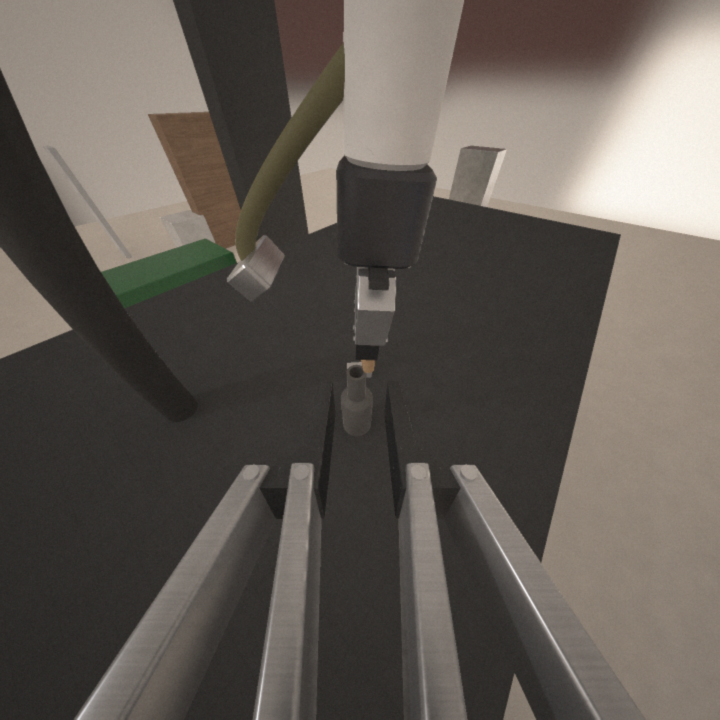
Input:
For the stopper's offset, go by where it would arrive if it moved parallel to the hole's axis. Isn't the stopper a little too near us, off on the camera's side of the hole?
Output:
No

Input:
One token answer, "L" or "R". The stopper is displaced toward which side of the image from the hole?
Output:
R

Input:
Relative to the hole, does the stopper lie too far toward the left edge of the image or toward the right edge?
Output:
It lies too far toward the right edge.

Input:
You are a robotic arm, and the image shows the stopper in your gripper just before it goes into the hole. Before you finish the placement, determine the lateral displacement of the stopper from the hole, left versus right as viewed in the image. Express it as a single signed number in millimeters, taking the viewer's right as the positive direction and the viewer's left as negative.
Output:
+14.5 mm
